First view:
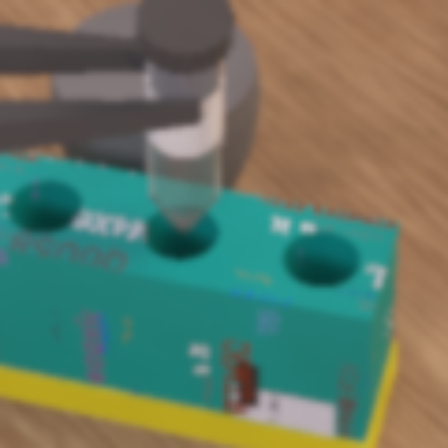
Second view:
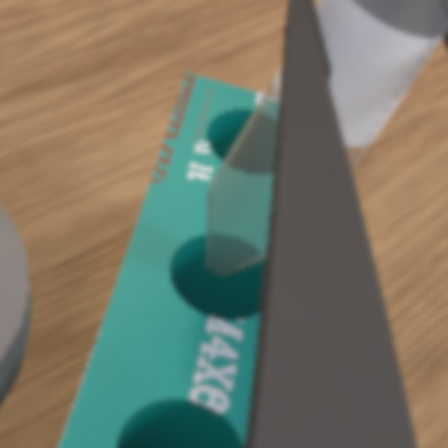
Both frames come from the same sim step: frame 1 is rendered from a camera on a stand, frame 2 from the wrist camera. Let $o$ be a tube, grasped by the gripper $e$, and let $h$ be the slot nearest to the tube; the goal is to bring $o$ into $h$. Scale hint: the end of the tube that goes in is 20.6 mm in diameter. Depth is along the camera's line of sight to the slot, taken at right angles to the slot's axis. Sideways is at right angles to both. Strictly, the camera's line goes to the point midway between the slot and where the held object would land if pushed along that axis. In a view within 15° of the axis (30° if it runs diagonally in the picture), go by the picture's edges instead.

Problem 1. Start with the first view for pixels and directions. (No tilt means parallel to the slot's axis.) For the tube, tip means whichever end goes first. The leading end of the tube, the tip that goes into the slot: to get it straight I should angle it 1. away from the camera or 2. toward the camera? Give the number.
2
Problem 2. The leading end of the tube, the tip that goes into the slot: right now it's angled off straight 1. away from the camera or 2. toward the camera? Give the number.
1
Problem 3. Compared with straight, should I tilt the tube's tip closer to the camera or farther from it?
Closer to the camera.
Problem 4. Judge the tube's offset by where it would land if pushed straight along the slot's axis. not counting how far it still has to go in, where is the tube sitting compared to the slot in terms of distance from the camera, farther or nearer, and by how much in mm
farther, 1.6 mm
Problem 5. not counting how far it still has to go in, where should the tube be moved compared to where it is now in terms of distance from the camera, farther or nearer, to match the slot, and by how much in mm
nearer, 1.6 mm
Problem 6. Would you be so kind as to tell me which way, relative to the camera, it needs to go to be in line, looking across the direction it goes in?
Toward the camera
